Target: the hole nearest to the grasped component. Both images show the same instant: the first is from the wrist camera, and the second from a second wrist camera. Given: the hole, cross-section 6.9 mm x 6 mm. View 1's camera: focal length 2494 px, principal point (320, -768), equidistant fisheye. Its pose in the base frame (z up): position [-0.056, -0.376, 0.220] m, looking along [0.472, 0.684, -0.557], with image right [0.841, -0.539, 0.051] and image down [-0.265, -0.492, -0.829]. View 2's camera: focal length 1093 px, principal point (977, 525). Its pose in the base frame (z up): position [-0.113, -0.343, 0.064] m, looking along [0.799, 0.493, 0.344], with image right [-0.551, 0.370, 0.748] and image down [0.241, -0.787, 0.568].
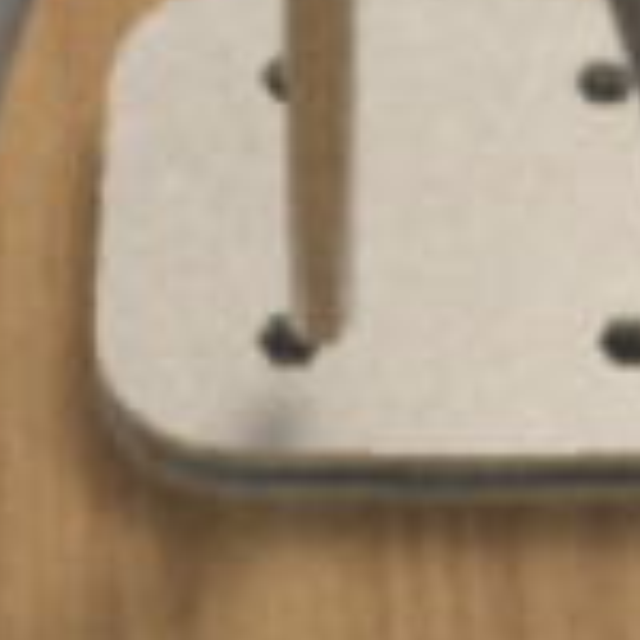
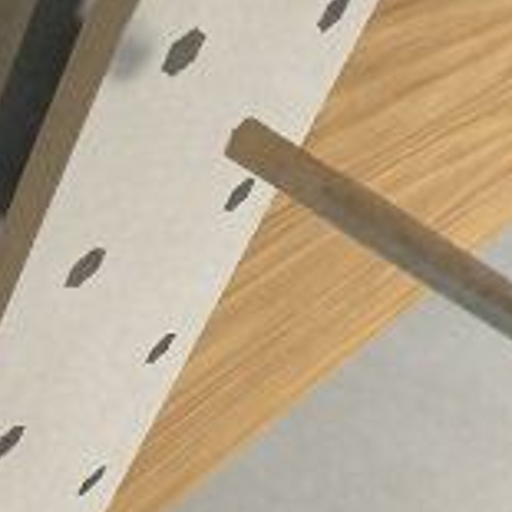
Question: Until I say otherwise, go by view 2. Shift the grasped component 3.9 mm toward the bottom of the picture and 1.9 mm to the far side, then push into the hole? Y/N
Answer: No. That move goes the wrong way. Swing the grasped component's back end 3 deg toward the bottom of the picture, pivoting on its tip. Move the grasped component 3.9 mm toward the top of the picture and 1.9 mm to the far side. Then guide it straight in.
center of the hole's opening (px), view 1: (290, 340)
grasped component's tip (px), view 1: (320, 323)
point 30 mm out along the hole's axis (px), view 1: (305, 166)
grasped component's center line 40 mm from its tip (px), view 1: (320, 60)
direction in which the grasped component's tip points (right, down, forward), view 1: [0.00, 0.84, 0.54]
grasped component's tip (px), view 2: (239, 136)
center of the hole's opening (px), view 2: (183, 52)
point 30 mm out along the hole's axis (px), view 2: (435, 233)
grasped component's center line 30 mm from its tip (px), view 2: (492, 298)
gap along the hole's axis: 9.3 mm
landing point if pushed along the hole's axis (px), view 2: (153, 76)
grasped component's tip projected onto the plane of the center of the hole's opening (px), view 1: (315, 373)
